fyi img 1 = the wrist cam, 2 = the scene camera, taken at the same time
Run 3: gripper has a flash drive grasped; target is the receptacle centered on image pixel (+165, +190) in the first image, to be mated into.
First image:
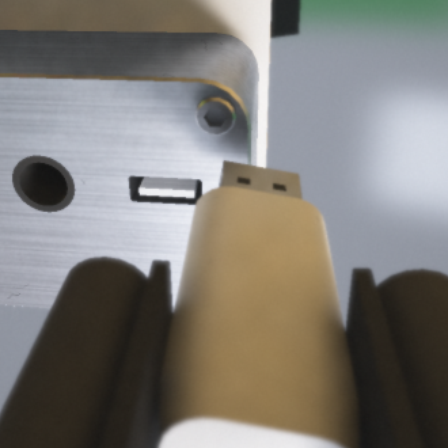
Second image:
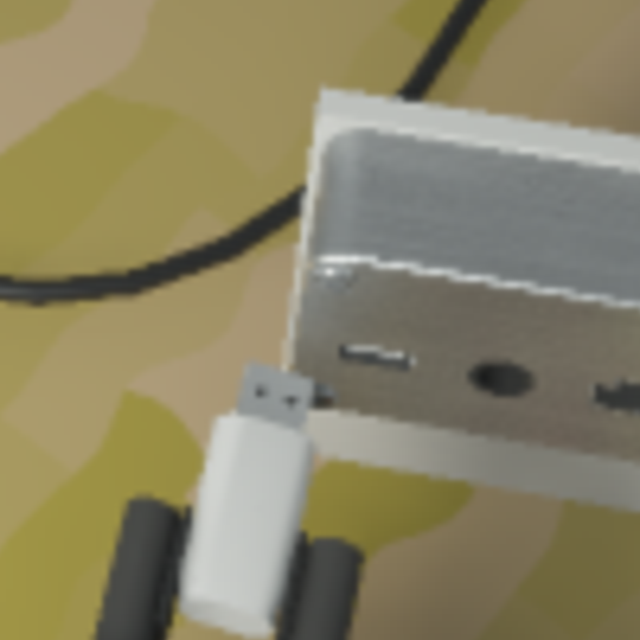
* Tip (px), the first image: [258, 178]
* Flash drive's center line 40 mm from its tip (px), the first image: [258, 385]
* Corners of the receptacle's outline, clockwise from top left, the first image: [128, 175], [201, 179], [202, 205], [130, 201]
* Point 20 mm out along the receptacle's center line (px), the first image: [137, 264]
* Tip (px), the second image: [278, 375]
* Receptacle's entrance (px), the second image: [375, 357]
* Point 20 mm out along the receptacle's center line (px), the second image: [360, 456]
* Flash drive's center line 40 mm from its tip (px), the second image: [234, 576]
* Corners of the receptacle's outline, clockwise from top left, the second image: [339, 343], [413, 355], [410, 371], [337, 359]
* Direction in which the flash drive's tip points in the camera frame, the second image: [0.27, -0.78, 0.57]
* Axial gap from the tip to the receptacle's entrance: 3.6 mm
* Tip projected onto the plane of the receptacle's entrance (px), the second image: [281, 357]
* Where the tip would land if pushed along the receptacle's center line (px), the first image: [259, 167]
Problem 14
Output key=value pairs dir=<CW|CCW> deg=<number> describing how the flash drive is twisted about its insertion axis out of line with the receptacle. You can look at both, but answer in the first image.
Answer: dir=CW deg=9.9
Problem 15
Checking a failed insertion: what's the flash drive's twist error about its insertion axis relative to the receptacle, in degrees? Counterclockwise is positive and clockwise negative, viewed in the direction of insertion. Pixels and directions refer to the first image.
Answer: -9.9°
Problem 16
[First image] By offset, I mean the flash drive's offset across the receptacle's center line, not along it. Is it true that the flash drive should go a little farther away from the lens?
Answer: Yes
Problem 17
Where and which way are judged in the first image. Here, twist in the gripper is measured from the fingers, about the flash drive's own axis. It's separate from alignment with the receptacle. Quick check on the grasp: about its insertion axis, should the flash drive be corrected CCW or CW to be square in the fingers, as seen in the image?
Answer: CCW
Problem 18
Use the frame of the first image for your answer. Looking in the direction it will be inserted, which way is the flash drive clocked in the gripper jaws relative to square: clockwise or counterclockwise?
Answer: Clockwise
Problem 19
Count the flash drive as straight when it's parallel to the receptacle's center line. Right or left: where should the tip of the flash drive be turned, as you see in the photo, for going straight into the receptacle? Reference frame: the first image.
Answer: right
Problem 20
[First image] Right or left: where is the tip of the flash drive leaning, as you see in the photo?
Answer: left
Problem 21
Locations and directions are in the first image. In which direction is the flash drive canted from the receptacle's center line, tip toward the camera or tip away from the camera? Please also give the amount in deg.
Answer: Away, 1.5 deg
